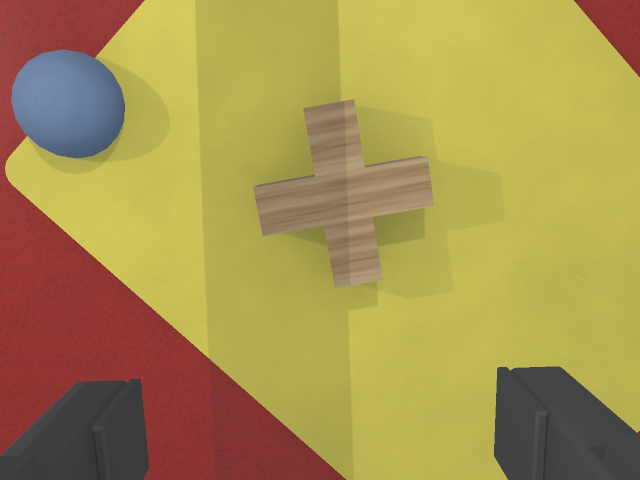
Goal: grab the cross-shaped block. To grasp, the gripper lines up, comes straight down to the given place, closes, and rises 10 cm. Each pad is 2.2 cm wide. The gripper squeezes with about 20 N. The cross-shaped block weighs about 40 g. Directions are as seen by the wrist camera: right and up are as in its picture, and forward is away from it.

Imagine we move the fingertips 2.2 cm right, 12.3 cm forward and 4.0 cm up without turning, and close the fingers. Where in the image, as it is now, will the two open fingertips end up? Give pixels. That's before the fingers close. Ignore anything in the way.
[284, 242] and [448, 237]

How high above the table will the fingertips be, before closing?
1.4 cm

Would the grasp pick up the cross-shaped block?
No
